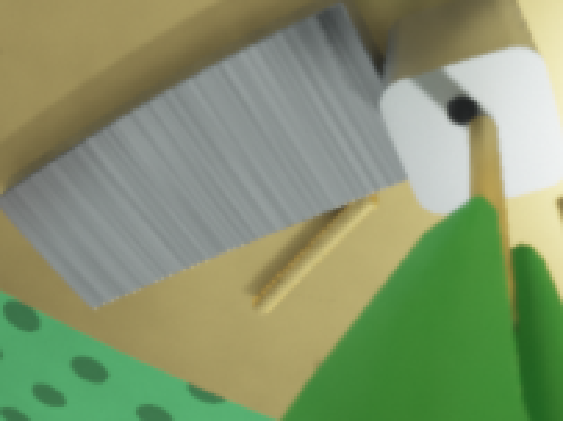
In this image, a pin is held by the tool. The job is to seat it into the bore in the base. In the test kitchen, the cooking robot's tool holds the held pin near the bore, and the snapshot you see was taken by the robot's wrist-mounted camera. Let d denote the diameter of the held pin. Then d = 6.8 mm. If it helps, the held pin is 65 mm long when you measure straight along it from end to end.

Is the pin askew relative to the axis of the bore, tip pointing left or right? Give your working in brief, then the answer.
Tip at (483, 128)
20 mm back along its center line: (485, 172)
If it were straight, that would be at (492, 179)
The difference has a component of 5.5 px left
At about 5.18 px/mm, that's 5.5 / 5.18 = 1.1 mm
Its back end leans asin(1.1 / 20) = 3° that way, so its tip points right
Answer: Right
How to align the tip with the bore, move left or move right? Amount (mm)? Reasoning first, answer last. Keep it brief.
Tip at (483, 128), bore at (462, 111)
Gap along the axis ≈ 0.4 mm
Pushed straight in, it lands at (483, 127)
Its miss has a component of 17.5 px right
Scale that way ≈ 4.6 px/mm
Offset = 17.5 / 4.6 = 3.8 mm
Answer: 3.8 mm left
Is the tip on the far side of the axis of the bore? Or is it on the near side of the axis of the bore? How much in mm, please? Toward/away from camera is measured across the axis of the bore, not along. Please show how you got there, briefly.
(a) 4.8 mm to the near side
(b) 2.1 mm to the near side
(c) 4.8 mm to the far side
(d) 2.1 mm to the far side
Tip at (483, 128), bore at (462, 111)
Gap along the axis ≈ 0.4 mm
Pushed straight in, it lands at (483, 127)
Its miss has a component of 19.0 px to the far side
Scale that way ≈ 3.99 px/mm
Offset = 19.0 / 3.99 = 4.8 mm
Answer: c
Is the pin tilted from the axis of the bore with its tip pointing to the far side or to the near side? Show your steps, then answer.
Tip at (483, 128)
20 mm back along its center line: (485, 172)
If it were straight, that would be at (492, 179)
The difference has a component of 7.1 px to the near side
At about 4.27 px/mm, that's 7.1 / 4.27 = 1.7 mm
Its back end leans asin(1.7 / 20) = 5° that way, so its tip points to the far side
Answer: Far side
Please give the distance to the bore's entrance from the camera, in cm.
14.1 cm
